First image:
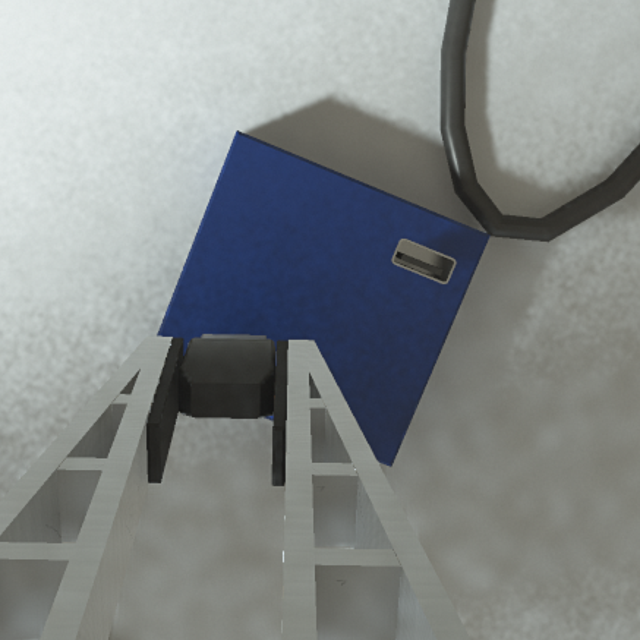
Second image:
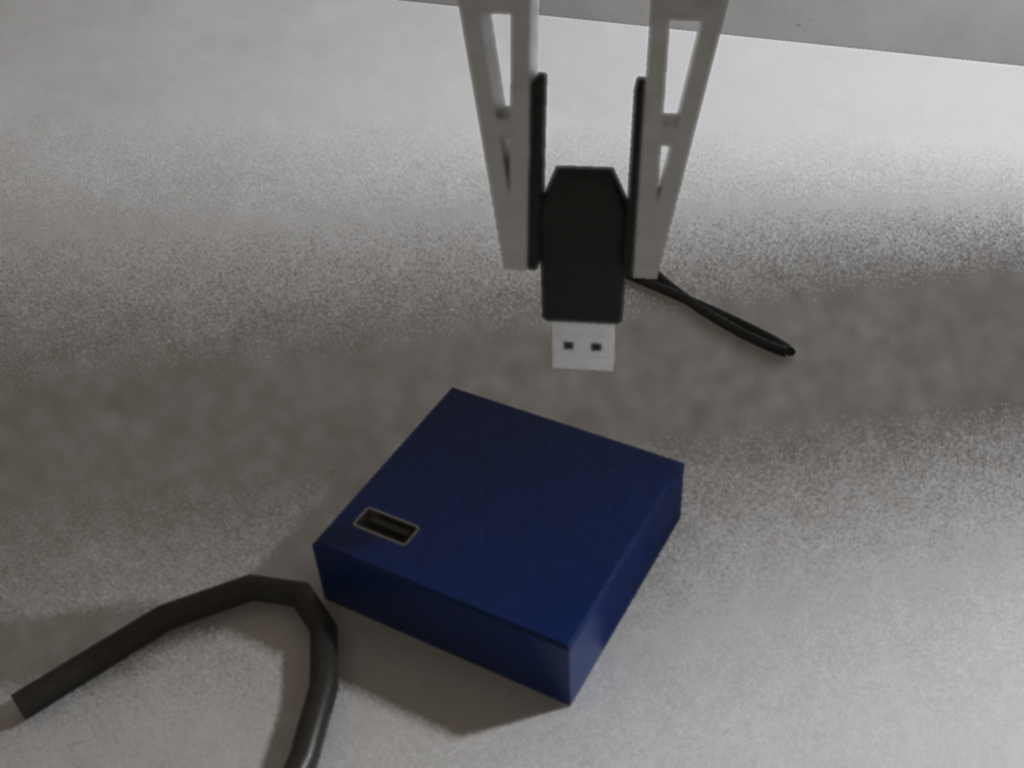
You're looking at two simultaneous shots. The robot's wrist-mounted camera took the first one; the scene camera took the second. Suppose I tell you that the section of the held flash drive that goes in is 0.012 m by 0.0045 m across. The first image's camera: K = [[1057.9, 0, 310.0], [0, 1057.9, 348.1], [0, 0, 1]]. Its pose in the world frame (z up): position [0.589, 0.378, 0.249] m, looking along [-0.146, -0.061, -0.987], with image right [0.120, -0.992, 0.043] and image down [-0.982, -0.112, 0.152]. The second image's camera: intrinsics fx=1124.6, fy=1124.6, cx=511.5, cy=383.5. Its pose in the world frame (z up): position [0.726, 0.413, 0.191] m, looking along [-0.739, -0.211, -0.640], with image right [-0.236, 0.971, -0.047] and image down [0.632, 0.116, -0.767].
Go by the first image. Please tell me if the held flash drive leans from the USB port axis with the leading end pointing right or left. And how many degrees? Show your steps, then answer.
Leading end at (234,346)
30 mm back along its center line: (228,383)
If it were straight, that would be at (228,374)
The difference has a component of 0.7 px left
At about 6.3 px/mm, that's 0.7 / 6.3 = 0.1 mm
Its back end leans asin(0.1 / 30) = 0° that way
Answer: 0°
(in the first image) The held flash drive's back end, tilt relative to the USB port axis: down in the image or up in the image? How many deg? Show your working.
Leading end at (234,346)
30 mm back along its center line: (228,383)
If it were straight, that would be at (228,374)
The difference has a component of 9.5 px down in the image
At about 6.19 px/mm, that's 9.5 / 6.19 = 1.5 mm
Its back end leans asin(1.5 / 30) = 3° that way, so its leading end points up in the image
Answer: Down, 3°
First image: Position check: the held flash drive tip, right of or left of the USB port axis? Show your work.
Leading end at (234,346), USB port at (423,261)
Gap along the axis ≈ 35.1 mm
Pushed straight in, it lands at (238,322)
Its miss has a component of 185.2 px left
Scale that way ≈ 4.55 px/mm
Offset = 185.2 / 4.55 = 40.7 mm
Answer: Left
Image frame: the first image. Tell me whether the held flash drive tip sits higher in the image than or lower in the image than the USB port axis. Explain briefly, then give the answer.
Leading end at (234,346), USB port at (423,261)
Gap along the axis ≈ 35.1 mm
Pushed straight in, it lands at (238,322)
Its miss has a component of 60.2 px down in the image
Scale that way ≈ 4.54 px/mm
Offset = 60.2 / 4.54 = 13.3 mm
Answer: Lower
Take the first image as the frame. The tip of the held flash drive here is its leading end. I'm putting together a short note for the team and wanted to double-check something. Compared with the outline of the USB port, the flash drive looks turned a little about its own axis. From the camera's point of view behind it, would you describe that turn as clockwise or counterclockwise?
Counterclockwise
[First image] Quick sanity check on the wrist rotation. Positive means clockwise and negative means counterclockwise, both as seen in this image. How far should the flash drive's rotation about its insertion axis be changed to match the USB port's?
21°
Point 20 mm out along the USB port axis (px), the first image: (438,268)
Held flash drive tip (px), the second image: (583,363)
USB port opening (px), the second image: (386,526)
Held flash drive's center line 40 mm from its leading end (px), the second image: (583,176)
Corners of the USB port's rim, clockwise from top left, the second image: (368,508), (418,527), (404,544), (354,524)
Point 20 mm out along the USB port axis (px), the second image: (374,457)
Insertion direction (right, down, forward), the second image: [0.05, 0.77, 0.64]
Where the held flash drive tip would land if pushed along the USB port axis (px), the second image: (584,490)
